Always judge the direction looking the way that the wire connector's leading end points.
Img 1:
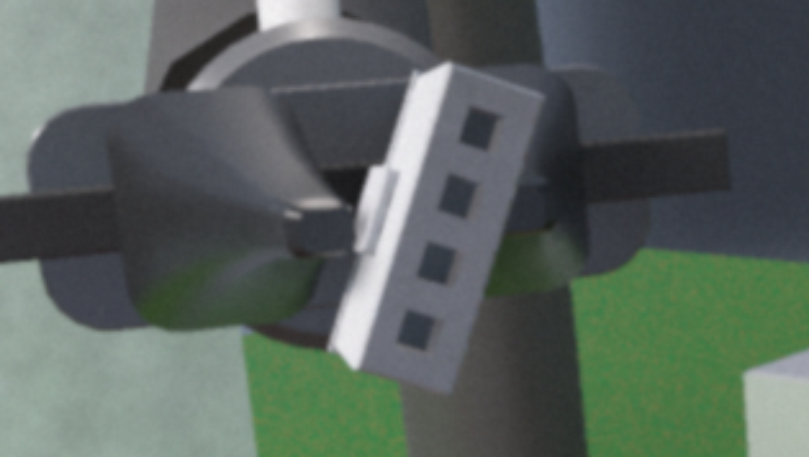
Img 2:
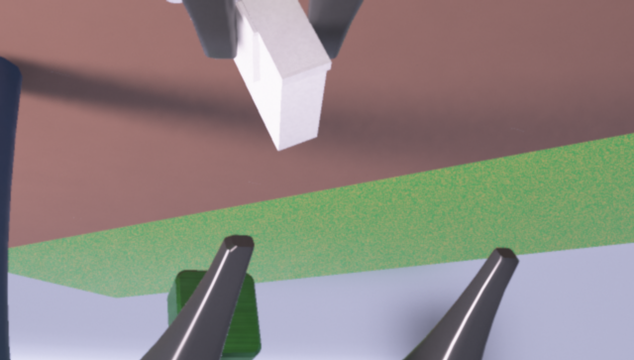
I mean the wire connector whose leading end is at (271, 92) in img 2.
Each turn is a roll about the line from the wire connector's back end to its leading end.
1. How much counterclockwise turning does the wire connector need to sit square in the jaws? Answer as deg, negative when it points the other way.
-23.6
